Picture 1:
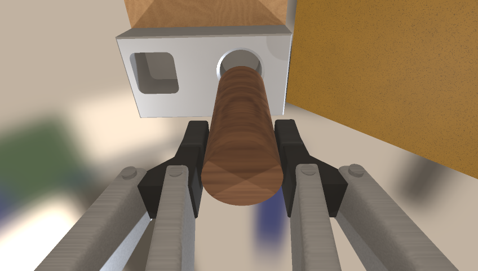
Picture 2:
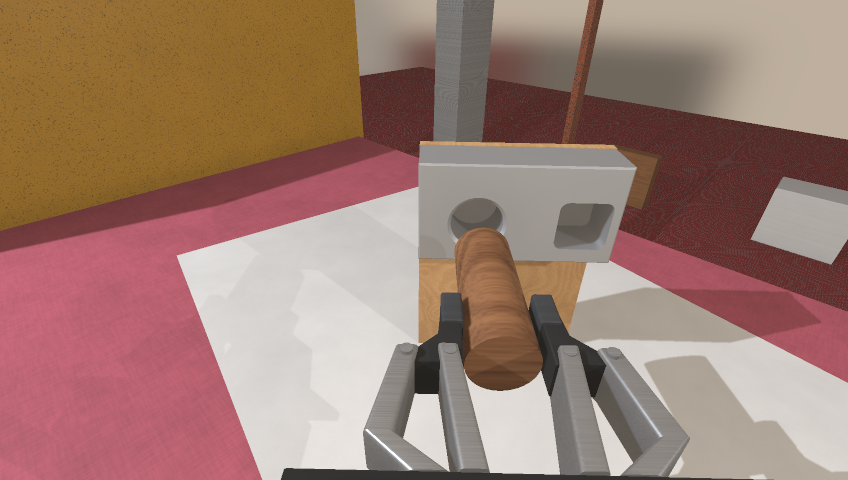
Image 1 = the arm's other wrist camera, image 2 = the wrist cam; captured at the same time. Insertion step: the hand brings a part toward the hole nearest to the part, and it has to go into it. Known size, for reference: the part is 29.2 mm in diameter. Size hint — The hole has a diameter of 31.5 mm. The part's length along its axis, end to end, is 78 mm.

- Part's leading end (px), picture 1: (241,88)
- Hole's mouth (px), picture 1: (240,72)
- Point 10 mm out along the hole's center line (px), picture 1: (240,77)
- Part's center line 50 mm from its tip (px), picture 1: (241,134)
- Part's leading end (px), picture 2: (481,251)
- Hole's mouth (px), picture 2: (477,224)
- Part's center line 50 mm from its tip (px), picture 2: (493,314)
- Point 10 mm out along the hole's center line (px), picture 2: (478,233)
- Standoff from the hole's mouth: 28.9 mm
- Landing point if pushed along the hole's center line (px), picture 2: (477,224)
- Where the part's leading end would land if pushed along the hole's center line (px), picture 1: (240,72)

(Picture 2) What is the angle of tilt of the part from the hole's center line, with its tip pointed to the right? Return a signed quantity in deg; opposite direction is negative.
-0.5
